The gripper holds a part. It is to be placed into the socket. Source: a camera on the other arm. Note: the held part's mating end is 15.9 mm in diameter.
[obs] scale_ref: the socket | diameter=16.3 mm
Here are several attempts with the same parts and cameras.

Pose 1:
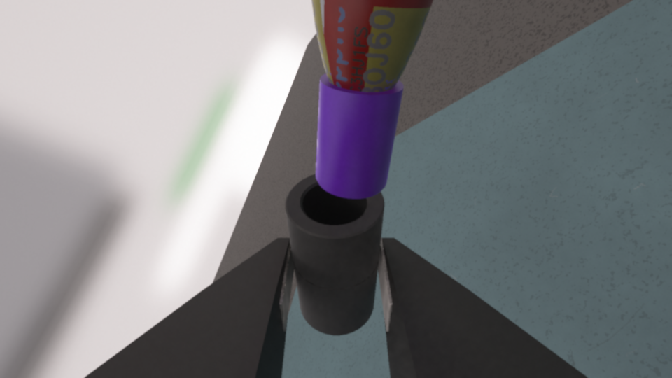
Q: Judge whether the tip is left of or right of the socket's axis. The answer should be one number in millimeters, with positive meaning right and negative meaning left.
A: 3.8
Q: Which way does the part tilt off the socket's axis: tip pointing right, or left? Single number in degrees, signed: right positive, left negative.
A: -5
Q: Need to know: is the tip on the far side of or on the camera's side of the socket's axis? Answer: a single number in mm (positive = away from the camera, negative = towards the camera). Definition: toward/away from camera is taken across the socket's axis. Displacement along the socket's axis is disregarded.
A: -3.7
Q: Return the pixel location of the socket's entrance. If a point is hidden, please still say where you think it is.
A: [334, 200]
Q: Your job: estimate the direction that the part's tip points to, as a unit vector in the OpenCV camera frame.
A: [-0.07, 0.84, 0.54]

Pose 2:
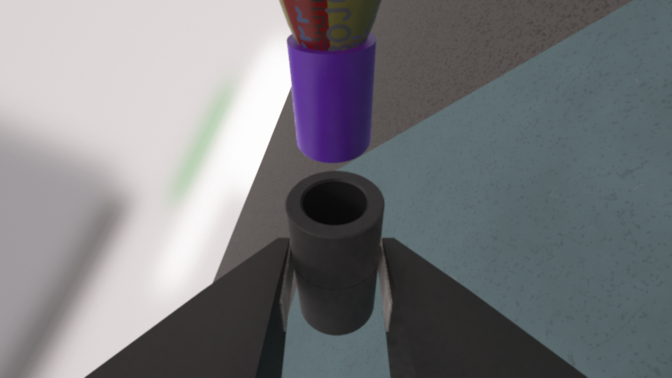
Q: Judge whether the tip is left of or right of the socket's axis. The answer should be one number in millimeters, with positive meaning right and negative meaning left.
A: 0.0
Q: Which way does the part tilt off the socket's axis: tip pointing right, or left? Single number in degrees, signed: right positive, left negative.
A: 0
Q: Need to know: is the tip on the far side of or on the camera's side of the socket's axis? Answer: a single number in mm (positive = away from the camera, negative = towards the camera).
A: 0.0
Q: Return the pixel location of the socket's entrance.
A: [334, 200]
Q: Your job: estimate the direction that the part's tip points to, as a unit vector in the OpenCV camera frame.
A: [0.01, 0.76, 0.65]

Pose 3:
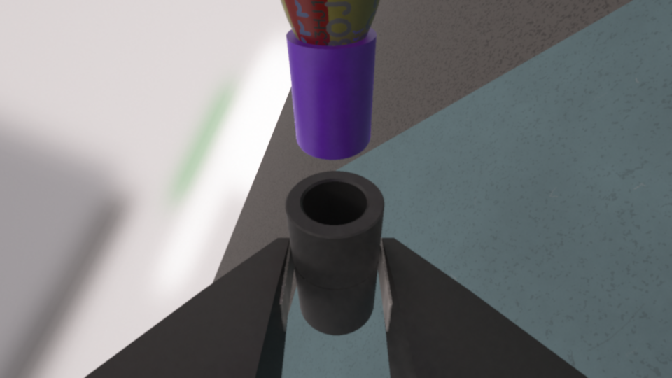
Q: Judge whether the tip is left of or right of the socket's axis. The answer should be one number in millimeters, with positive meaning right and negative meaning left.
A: 0.0
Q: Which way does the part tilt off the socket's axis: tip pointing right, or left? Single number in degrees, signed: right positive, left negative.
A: 0
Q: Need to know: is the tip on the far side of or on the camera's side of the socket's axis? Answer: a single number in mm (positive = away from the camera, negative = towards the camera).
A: 0.0
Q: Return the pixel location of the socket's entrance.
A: [334, 200]
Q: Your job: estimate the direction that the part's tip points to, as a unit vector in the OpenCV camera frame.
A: [0.01, 0.76, 0.65]

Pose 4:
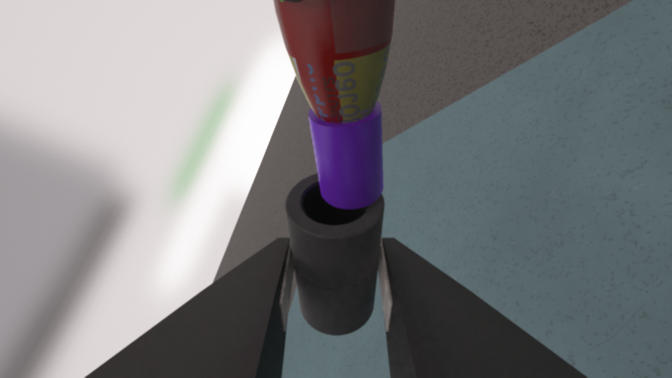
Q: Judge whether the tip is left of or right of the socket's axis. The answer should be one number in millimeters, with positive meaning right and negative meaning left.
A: 4.3
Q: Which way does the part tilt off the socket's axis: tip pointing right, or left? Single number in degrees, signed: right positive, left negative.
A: 5
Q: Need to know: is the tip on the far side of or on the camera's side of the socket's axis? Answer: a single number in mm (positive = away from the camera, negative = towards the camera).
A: 2.8
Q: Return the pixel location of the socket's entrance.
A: [334, 200]
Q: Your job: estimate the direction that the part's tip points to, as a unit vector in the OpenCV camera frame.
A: [0.10, 0.79, 0.60]

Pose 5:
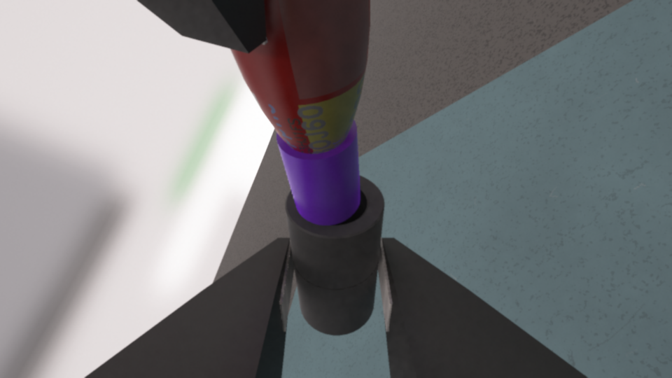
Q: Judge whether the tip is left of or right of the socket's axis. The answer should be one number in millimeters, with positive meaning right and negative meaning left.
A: -1.6
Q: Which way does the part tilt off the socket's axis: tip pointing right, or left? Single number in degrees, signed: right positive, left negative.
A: 5
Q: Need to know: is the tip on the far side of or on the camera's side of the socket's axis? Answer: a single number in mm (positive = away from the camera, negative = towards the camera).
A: -1.5
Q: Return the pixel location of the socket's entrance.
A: [334, 200]
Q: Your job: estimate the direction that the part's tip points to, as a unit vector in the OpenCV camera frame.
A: [0.09, 0.64, 0.76]

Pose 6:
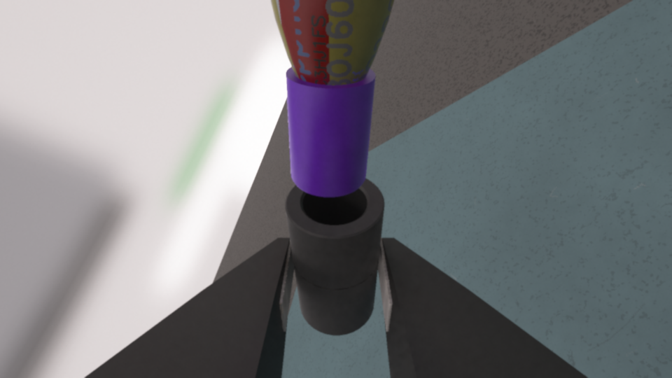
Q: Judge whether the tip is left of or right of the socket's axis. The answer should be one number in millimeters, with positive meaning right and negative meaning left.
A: -1.3
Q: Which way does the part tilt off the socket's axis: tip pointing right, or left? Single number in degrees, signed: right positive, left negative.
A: -3
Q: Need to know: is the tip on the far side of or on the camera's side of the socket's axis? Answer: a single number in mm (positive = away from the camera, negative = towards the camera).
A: -6.0
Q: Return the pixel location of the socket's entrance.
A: [334, 200]
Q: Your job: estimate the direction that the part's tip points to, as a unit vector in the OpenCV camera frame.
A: [-0.03, 0.81, 0.58]

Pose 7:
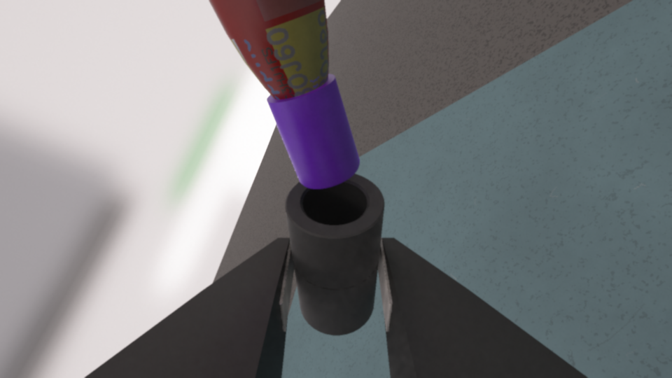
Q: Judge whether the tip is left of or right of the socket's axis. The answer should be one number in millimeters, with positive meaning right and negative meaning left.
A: -1.0
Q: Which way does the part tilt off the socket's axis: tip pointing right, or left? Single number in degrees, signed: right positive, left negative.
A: 16
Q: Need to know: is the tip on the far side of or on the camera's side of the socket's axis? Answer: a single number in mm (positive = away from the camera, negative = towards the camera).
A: 4.7
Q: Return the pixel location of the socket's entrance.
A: [334, 200]
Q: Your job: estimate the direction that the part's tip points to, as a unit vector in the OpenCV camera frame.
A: [0.29, 0.82, 0.50]

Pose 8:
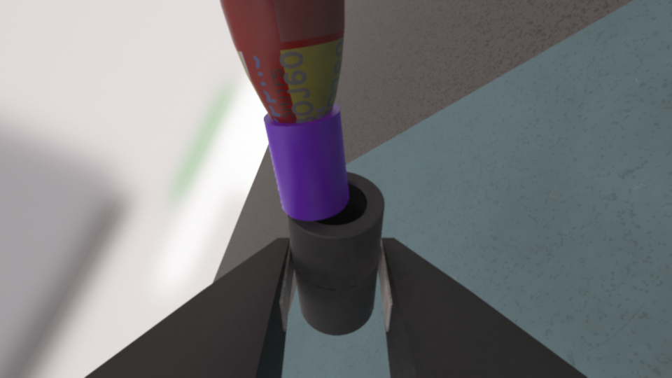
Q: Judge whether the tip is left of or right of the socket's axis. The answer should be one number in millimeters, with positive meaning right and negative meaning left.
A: -4.6
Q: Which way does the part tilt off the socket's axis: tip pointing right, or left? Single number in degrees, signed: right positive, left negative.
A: 5
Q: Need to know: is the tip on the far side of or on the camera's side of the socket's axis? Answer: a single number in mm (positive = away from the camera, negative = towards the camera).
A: -3.5
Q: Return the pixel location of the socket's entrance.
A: [334, 200]
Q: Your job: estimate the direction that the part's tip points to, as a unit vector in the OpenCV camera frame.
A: [0.10, 0.86, 0.50]
